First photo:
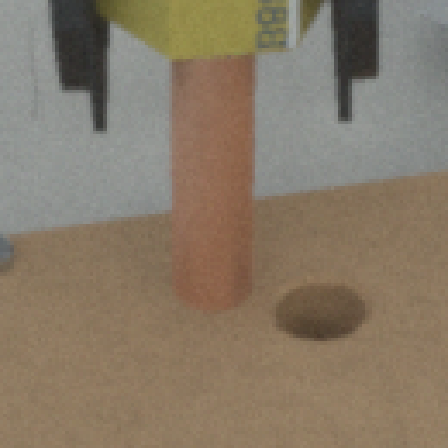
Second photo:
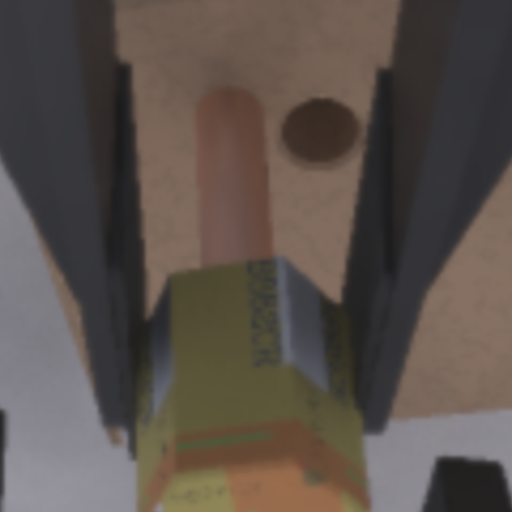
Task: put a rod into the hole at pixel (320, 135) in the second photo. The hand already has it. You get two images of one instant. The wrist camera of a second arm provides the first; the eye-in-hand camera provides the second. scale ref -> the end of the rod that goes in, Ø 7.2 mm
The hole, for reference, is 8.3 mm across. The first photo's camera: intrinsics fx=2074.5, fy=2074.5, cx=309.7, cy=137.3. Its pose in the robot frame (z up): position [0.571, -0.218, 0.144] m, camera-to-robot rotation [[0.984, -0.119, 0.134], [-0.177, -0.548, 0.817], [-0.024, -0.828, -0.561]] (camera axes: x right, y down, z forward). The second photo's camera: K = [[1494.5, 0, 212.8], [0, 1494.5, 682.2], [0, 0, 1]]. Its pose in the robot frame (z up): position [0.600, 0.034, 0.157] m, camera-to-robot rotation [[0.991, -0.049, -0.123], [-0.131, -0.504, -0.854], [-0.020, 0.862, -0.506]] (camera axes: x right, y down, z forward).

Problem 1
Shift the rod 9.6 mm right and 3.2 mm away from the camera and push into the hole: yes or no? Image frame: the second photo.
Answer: No. Swing the rod's rear end 3.1° left, pivoting on its tip. Then make that move, and push it straight in.
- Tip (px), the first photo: (212, 289)
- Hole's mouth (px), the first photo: (320, 306)
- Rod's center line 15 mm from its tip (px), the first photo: (212, 153)
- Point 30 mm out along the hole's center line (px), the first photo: (312, 19)
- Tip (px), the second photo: (229, 113)
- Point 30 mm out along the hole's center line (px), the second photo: (325, 347)
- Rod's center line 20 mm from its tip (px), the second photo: (237, 251)
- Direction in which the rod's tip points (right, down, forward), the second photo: [-0.03, -0.86, 0.50]
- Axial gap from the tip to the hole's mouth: 0.3 mm
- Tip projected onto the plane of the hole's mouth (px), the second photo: (229, 111)
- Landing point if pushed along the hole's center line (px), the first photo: (212, 291)
